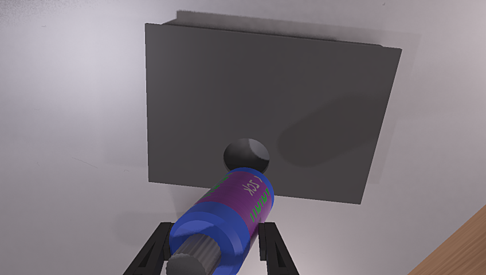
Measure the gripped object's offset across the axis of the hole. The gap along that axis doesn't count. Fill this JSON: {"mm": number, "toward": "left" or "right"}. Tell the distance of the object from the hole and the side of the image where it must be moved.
{"mm": 2.2, "toward": "left"}

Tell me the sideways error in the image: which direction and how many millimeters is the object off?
Right, 2.2 mm

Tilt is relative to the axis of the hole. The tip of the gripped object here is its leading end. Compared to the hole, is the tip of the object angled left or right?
Right.

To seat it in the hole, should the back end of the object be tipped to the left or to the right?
right

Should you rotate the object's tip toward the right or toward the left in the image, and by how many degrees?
Toward the left, 14°

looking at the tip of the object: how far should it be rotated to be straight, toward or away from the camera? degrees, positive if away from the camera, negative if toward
-10°

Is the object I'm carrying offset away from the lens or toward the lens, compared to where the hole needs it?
It's offset toward the lens.
